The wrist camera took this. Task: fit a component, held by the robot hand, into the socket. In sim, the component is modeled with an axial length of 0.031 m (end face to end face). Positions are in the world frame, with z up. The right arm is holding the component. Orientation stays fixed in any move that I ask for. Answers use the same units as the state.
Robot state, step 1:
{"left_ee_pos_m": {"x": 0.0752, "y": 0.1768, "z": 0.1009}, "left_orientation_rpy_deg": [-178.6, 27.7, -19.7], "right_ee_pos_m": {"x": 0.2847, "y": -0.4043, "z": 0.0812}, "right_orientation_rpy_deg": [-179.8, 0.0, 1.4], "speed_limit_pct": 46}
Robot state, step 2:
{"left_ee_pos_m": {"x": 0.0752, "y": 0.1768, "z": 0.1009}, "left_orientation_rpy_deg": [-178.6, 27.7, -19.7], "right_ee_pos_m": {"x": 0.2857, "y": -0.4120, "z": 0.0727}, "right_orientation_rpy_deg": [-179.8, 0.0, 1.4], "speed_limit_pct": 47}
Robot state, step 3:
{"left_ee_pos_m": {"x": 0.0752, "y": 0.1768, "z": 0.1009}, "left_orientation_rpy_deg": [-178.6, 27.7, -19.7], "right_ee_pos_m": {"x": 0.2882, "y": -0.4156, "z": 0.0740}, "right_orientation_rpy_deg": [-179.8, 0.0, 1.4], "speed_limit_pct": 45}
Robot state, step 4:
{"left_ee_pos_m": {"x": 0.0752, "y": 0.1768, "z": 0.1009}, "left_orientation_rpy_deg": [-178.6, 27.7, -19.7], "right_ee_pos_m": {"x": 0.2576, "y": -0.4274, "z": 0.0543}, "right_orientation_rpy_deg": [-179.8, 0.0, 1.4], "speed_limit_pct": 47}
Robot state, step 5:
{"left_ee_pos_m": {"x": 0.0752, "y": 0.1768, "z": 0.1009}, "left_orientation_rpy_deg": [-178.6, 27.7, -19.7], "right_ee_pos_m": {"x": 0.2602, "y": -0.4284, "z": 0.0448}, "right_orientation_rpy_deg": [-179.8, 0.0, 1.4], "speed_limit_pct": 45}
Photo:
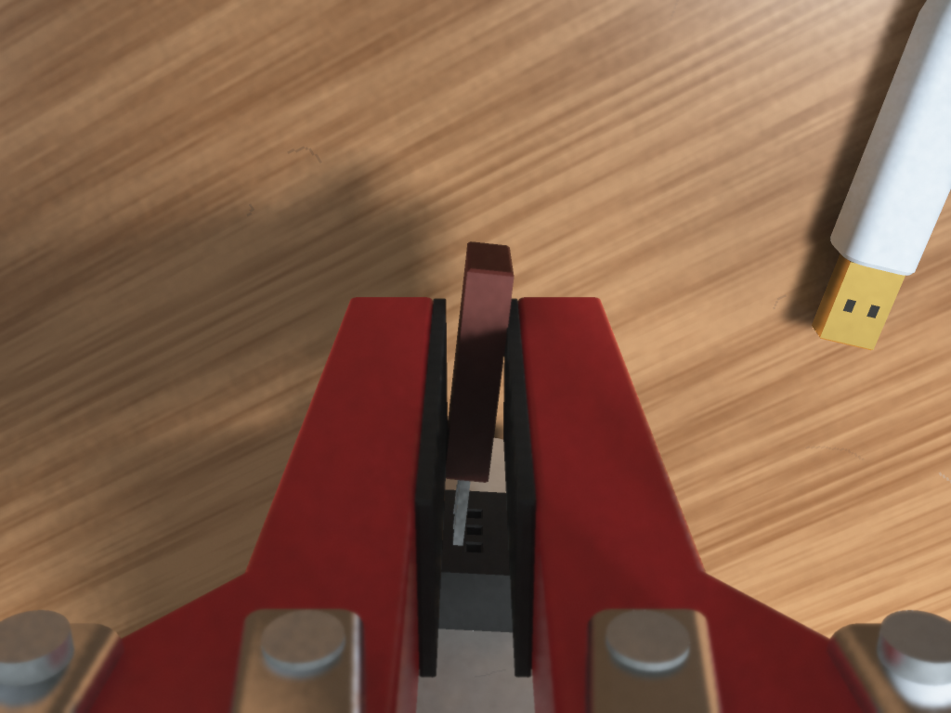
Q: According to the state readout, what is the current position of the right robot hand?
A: {"x": 0.2602, "y": -0.4284, "z": 0.0448}
